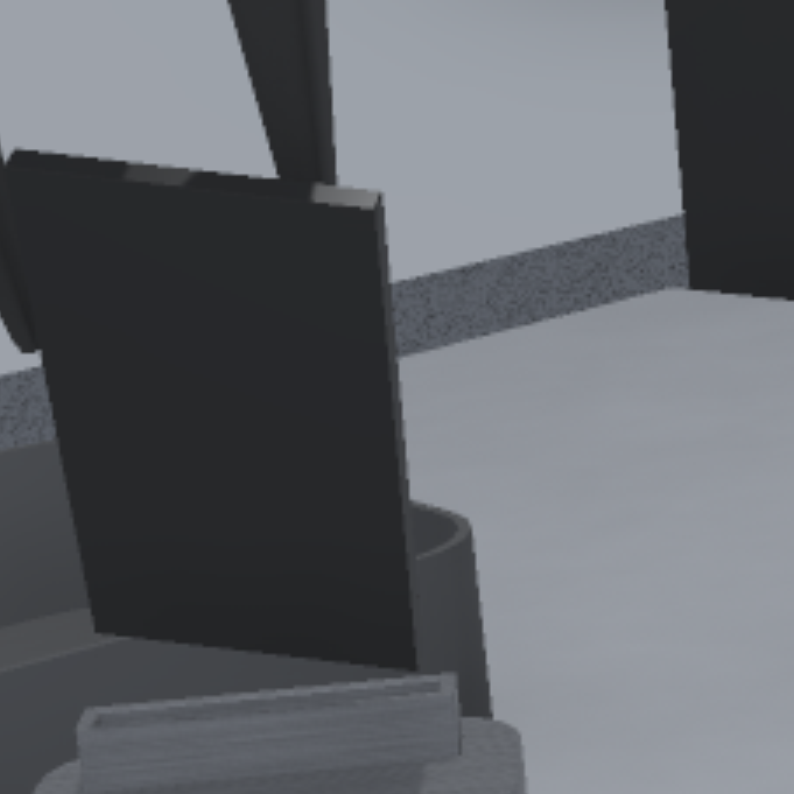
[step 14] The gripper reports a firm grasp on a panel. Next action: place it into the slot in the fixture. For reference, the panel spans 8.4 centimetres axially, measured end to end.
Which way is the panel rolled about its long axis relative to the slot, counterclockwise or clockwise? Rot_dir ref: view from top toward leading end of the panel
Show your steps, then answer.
Across its leading end, its midline runs from (99, 624) to (420, 662)
Matched to the slot, that would run from (92, 651) to (425, 635)
So it's rolled about 13° clockwise
Final answer: Clockwise

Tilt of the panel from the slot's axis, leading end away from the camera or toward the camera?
Away
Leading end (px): (260, 643)
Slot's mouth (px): (268, 701)
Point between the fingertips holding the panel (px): (181, 325)
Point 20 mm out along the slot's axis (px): (251, 568)
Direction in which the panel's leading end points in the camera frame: [-0.07, 0.70, 0.72]
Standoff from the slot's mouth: 9.2 mm
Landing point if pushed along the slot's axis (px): (268, 704)
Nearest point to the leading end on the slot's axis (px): (260, 641)
